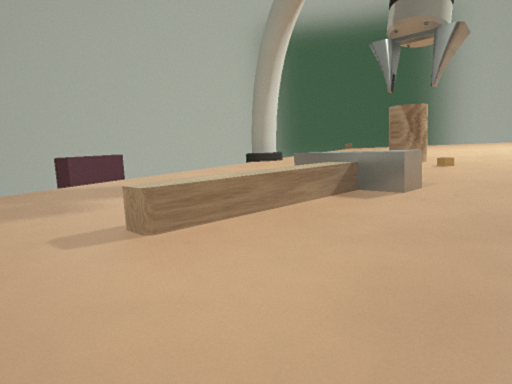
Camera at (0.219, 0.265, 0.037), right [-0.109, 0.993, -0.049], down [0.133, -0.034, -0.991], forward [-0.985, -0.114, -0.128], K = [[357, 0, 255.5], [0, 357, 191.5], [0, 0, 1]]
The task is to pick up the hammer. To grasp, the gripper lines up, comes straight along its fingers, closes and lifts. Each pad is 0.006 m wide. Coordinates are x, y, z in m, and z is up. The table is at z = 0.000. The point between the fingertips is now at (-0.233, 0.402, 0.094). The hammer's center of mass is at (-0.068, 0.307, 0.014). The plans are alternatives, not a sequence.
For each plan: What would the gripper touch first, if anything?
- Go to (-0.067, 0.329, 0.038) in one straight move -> Nothing
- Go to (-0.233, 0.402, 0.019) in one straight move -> Nothing
